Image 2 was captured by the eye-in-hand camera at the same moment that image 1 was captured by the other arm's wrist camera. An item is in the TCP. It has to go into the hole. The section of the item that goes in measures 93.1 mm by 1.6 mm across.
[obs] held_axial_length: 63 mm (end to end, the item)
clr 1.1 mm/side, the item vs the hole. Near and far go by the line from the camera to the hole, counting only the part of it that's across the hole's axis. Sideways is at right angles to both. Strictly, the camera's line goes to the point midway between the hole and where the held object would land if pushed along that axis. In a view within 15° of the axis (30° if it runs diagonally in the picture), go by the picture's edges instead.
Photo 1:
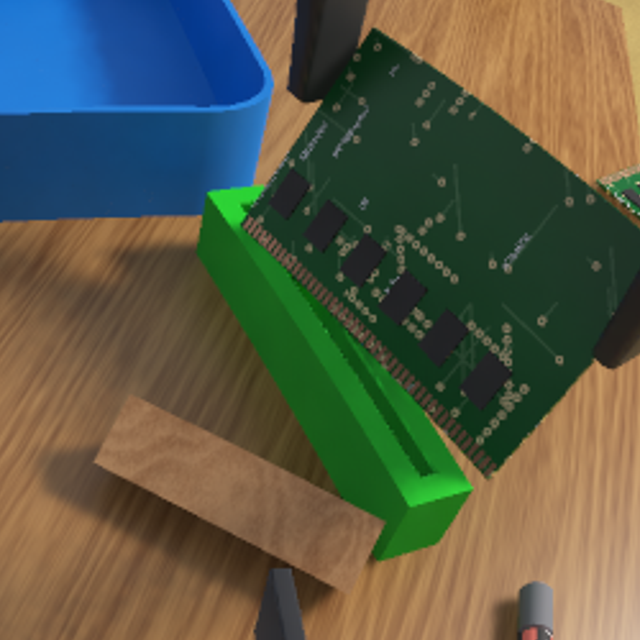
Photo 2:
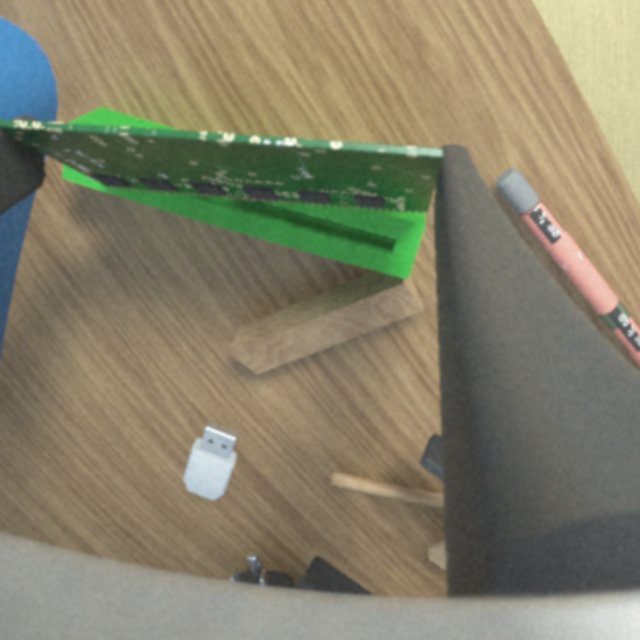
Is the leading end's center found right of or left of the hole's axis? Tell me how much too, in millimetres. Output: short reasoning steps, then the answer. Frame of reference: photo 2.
Leading end at (260, 198), hole at (231, 200)
Gap along the axis ≈ 0.6 mm
Pushed straight in, it lands at (260, 197)
Its miss has a component of 29.4 px right
Scale that way ≈ 3.41 px/mm
Offset = 29.4 / 3.41 = 8.6 mm
Final answer: Right, 8.6 mm

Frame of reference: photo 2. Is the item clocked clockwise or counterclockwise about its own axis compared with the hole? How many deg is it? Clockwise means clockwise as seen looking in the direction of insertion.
Counterclockwise, 12°

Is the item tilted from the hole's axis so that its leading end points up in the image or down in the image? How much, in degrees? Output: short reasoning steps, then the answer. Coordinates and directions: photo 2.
Leading end at (260, 198)
50 mm back along its center line: (212, 152)
If it were straight, that would be at (208, 276)
The difference has a component of 113.8 px up in the image
At about 4.62 px/mm, that's 113.8 / 4.62 = 24.6 mm
Its rear end leans asin(24.6 / 50) = 29° that way, so its leading end points down in the image
Final answer: Down, 29°
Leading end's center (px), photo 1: (357, 339)
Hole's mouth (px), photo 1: (329, 320)
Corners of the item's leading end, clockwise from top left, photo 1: (244, 230), (248, 231), (482, 472), (480, 472)
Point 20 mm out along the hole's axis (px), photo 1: (350, 257)
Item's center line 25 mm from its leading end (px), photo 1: (419, 257)
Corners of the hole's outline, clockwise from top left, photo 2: (85, 149), (395, 239), (391, 251), (83, 162)
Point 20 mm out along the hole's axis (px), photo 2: (211, 226)
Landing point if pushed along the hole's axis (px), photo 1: (356, 341)

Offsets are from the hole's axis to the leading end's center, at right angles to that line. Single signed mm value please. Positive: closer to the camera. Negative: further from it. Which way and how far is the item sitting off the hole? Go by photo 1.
3.7

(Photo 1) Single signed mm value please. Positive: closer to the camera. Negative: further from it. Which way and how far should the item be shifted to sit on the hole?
-3.7
